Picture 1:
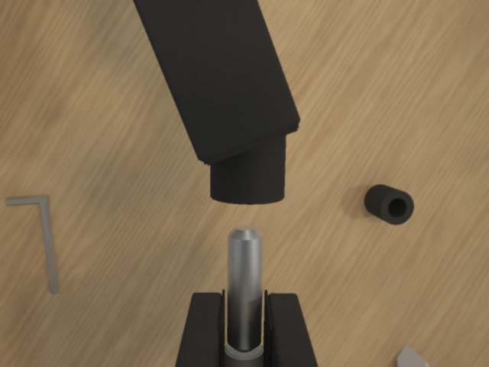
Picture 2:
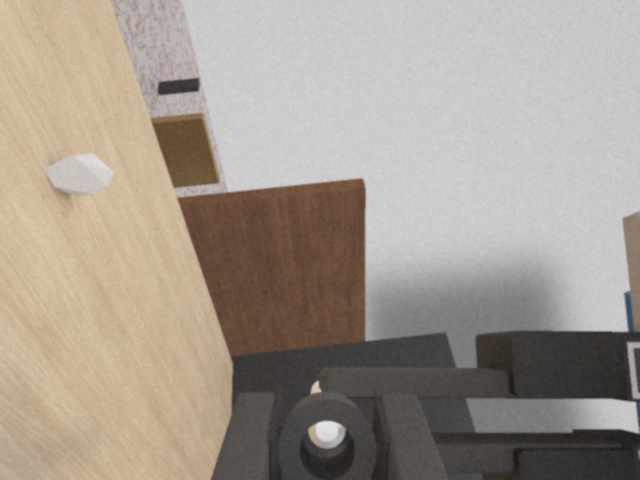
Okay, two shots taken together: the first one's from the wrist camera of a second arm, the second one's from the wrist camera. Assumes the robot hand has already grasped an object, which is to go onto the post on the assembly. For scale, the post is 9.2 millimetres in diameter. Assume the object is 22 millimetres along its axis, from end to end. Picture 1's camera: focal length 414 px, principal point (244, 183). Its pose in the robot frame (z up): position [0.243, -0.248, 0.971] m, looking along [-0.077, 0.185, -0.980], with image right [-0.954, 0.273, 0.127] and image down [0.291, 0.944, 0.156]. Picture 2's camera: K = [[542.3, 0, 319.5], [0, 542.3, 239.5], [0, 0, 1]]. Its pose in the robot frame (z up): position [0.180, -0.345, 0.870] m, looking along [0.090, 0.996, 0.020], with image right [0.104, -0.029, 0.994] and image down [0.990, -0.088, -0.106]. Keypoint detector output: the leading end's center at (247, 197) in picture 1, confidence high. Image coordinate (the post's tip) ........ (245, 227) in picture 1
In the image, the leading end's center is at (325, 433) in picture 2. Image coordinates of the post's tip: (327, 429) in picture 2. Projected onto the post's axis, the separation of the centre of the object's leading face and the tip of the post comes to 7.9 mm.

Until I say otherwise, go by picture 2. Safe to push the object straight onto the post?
Yes. It's lined up and straight, so push it straight on.
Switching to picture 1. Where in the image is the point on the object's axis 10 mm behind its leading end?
(247, 157)
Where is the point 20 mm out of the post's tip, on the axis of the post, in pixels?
(247, 149)
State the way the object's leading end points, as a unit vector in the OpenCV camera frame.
[-0.01, 0.99, 0.16]
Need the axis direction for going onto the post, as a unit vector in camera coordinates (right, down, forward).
[-0.01, 0.99, 0.16]
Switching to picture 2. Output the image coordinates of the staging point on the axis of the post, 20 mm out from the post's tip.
(328, 443)
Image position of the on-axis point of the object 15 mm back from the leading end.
(326, 444)
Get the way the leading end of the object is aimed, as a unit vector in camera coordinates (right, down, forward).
[-0.01, 0.20, 0.98]
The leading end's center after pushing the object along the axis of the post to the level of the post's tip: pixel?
(325, 428)
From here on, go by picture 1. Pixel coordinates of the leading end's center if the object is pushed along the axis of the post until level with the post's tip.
(246, 227)
